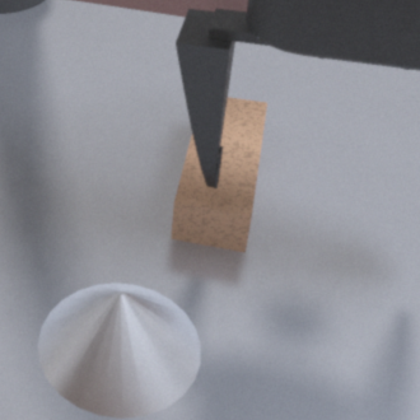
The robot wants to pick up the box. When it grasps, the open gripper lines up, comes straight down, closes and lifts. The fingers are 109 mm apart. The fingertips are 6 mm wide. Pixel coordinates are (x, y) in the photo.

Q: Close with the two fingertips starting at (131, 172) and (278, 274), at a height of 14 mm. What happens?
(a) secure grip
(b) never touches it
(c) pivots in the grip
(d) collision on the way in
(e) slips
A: e
